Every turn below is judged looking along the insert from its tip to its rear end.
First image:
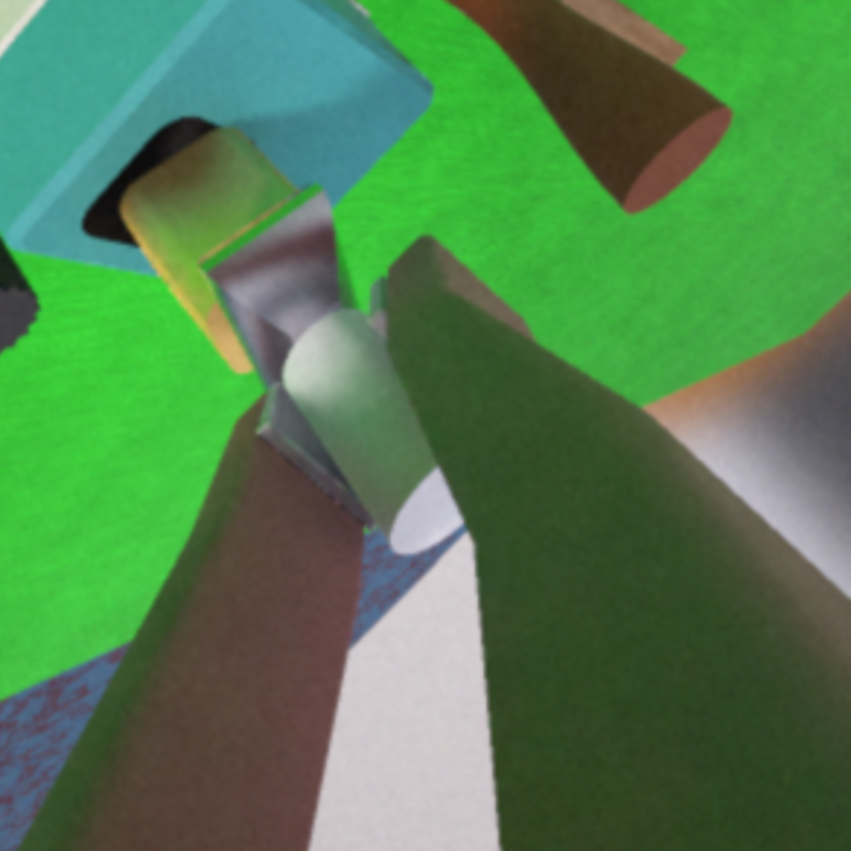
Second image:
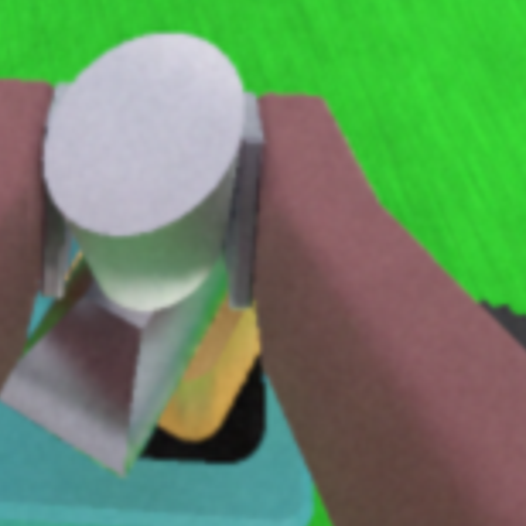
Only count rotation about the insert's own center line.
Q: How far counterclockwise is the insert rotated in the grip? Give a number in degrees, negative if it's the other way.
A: +27.6

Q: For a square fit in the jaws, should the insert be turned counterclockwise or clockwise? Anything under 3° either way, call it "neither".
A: Clockwise

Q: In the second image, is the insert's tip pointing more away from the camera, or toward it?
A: Away

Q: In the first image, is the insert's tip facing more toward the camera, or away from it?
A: Away
